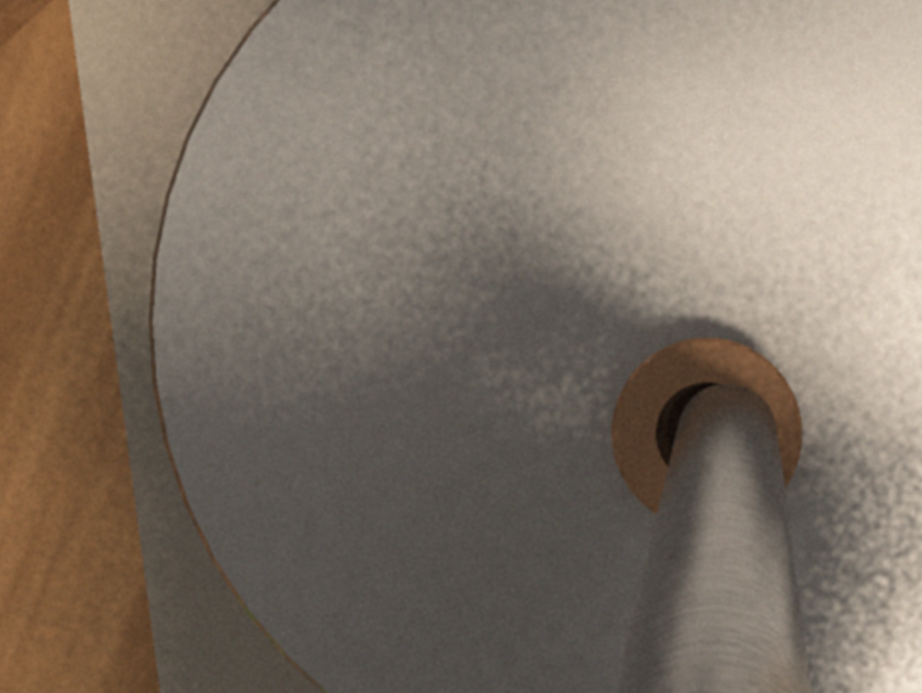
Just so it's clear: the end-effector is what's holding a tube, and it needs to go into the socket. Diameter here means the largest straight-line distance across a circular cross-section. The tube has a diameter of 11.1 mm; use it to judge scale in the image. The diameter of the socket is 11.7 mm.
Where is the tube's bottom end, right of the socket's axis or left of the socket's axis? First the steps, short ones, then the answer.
Tip at [727, 433], socket at [707, 433]
Gap along the axis ≈ 2.9 mm
Pushed straight in, it lands at [727, 432]
Its miss has a component of 20.7 px right
Scale that way ≈ 8.8 px/mm
Offset = 20.7 / 8.8 = 2.4 mm
Answer: right

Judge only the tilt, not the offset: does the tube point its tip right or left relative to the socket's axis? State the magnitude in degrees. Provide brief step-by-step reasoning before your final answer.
Tip at [727, 433]
50 mm back along its center line: [722, 539]
If it were straight, that would be at [723, 450]
The difference has a component of 1.3 px left
At about 12.54 px/mm, that's 1.3 / 12.54 = 0.1 mm
Its tail end leans asin(0.1 / 50) = 0° that way
Answer: 0°

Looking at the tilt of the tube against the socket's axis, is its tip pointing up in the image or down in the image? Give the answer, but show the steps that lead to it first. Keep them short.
Tip at [727, 433]
50 mm back along its center line: [722, 539]
If it were straight, that would be at [723, 450]
The difference has a component of 89.9 px down in the image
At about 12.52 px/mm, that's 89.9 / 12.52 = 7.2 mm
Its tail end leans asin(7.2 / 50) = 8° that way, so its tip points up in the image
Answer: up
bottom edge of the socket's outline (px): [707, 485]
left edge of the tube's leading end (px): [678, 433]
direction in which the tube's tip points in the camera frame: [-0.02, -0.24, 0.97]
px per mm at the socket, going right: 8.8
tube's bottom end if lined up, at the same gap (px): [706, 434]
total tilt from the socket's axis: 8°
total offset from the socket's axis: 2.4 mm
